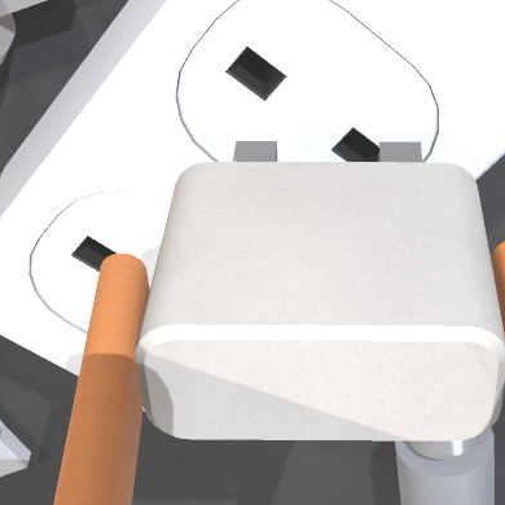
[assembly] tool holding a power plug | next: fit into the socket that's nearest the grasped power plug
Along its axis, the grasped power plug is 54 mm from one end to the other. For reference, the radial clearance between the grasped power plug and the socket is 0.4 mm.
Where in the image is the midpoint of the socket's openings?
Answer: (309, 114)
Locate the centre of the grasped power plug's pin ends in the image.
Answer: (328, 151)
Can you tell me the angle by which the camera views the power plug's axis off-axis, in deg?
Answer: 30°
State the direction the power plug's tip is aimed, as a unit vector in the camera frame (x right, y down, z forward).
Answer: [0.01, -0.65, 0.76]
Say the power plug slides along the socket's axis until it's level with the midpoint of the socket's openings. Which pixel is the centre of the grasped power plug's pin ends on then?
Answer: (326, 115)
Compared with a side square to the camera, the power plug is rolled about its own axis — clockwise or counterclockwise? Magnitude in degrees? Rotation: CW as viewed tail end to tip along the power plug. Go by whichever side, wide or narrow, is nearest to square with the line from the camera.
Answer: Counterclockwise, 2°
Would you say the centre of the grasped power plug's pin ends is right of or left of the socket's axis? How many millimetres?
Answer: Right, 2.7 mm
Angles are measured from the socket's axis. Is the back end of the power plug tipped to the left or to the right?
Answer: left
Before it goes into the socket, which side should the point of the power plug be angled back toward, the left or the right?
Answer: It should be angled back toward the left.
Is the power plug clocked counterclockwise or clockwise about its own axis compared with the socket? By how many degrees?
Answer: Counterclockwise, 41°
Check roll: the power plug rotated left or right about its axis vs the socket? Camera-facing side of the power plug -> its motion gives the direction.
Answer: Left
